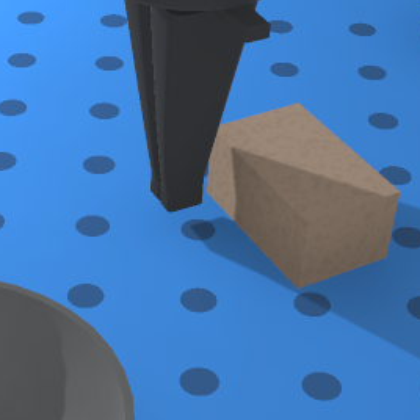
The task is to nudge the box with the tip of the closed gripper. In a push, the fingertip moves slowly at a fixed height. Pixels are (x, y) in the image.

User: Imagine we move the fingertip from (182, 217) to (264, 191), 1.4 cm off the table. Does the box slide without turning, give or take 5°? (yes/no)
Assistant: no
